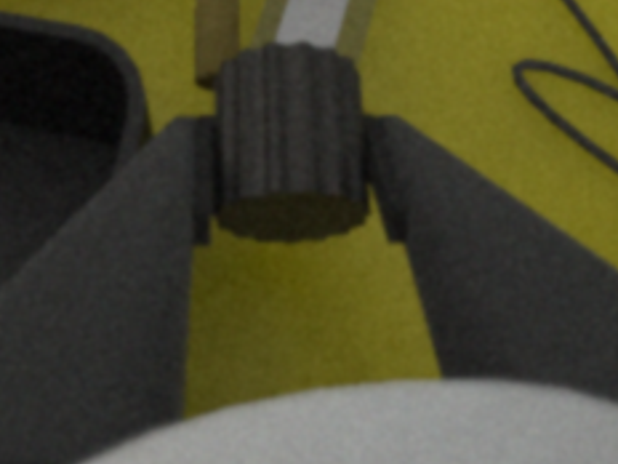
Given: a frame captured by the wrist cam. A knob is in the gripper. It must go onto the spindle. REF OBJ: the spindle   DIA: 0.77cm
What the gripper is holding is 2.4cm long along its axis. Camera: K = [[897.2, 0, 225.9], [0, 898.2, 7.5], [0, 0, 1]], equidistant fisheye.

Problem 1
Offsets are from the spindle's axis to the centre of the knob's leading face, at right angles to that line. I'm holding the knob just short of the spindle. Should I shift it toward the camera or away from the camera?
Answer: I should shift it away from the camera.

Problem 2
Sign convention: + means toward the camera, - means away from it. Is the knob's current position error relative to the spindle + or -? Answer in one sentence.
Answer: The error is +.

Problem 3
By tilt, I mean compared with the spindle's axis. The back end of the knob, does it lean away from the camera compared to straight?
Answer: No

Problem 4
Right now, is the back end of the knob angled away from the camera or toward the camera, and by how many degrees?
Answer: Toward the camera, 4 degrees

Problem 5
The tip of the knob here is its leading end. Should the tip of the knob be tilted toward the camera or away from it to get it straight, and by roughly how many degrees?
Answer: Toward the camera, 4°

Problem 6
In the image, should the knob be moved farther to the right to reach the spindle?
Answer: No
